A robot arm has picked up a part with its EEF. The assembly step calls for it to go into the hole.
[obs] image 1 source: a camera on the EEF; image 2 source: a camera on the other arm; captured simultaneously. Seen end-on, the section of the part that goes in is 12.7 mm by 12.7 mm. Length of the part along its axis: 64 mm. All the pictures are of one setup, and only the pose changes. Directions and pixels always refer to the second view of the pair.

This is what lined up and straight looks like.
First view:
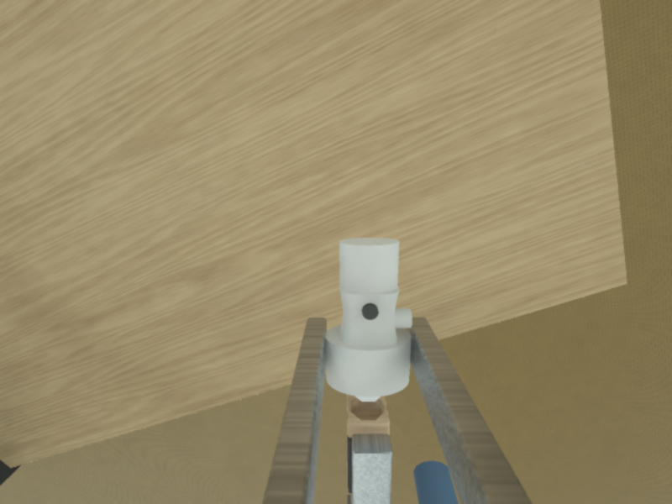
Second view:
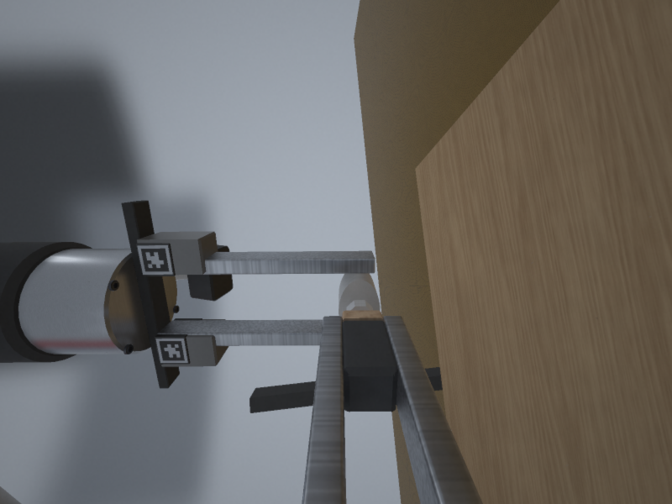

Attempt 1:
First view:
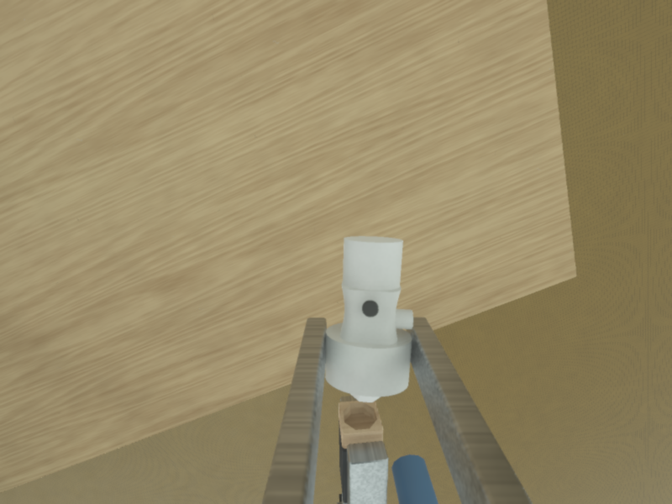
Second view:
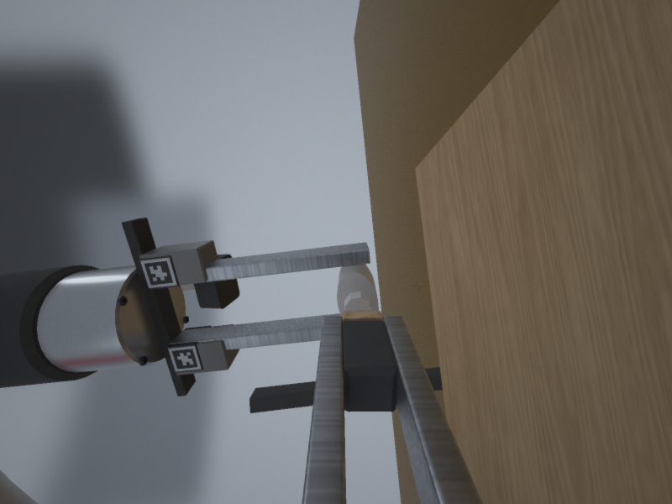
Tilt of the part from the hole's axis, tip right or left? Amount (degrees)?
Left, 3 degrees

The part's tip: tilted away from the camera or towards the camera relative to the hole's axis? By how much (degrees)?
Away, 2 degrees

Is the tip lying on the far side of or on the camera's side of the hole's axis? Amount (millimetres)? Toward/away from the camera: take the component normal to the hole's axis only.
Camera's side, 2.3 mm

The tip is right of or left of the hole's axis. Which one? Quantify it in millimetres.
Left, 0.4 mm

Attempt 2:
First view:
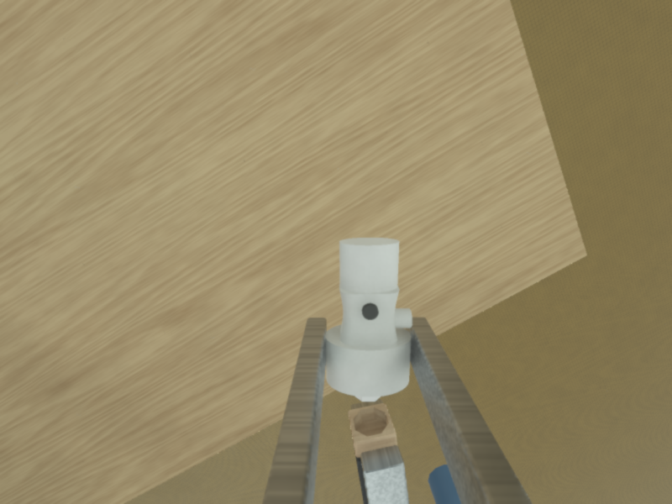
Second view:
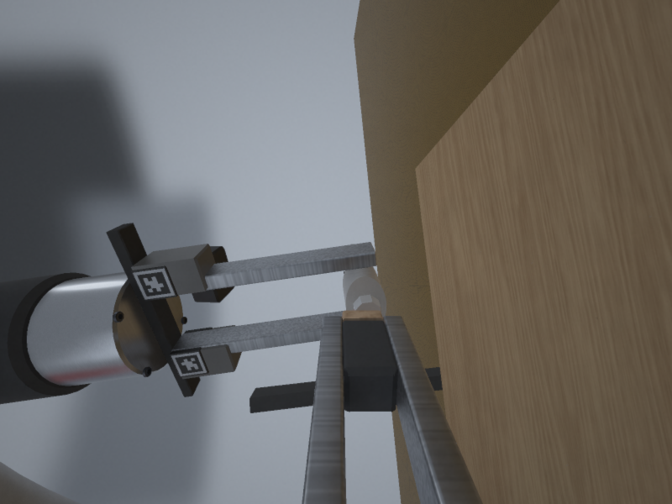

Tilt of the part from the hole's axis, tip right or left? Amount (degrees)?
Right, 2 degrees

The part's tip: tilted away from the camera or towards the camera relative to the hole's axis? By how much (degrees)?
Away, 8 degrees

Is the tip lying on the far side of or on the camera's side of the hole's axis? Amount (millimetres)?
Camera's side, 0.2 mm

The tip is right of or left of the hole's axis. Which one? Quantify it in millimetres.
Right, 4.1 mm

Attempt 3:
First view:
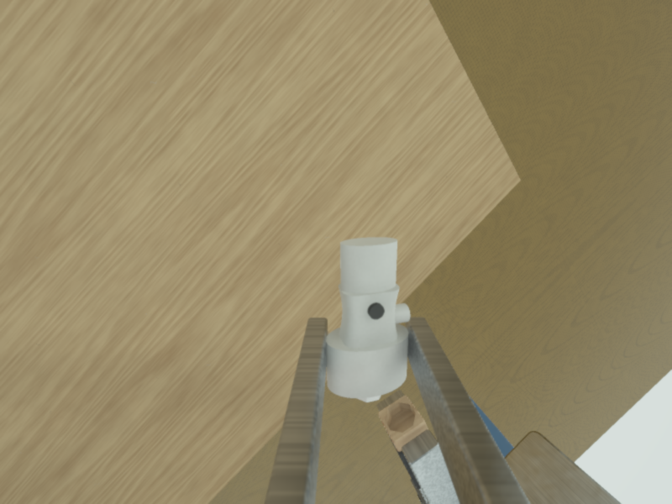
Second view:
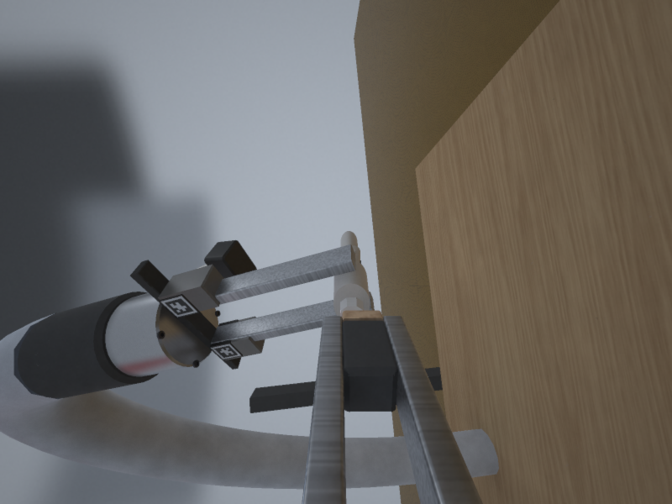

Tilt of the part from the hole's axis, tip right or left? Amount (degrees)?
Left, 3 degrees

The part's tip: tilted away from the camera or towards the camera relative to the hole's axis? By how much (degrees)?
Away, 23 degrees

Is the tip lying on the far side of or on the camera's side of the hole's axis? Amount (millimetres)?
Far side, 7.6 mm

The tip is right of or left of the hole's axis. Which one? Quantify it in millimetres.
Left, 3.9 mm

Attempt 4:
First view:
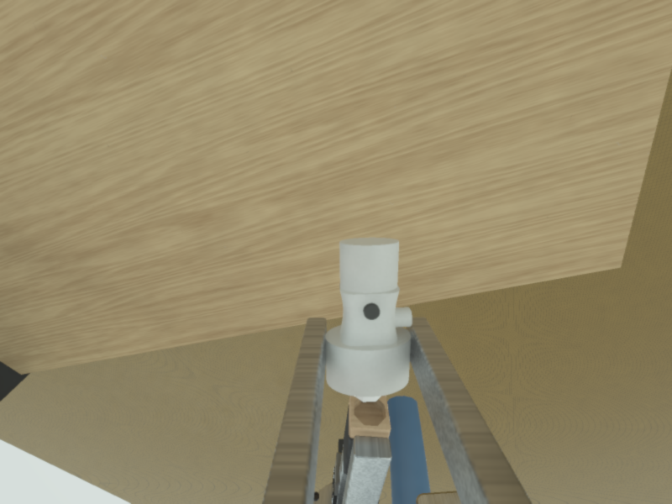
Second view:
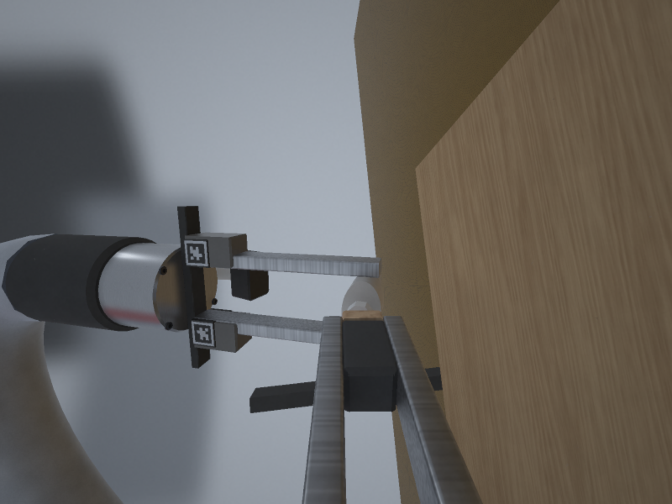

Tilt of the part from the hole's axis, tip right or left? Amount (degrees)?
Left, 12 degrees

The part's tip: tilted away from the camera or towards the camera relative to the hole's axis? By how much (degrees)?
Towards, 7 degrees

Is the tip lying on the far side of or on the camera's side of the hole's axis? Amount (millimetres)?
Far side, 2.6 mm

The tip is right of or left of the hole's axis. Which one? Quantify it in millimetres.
Left, 0.6 mm
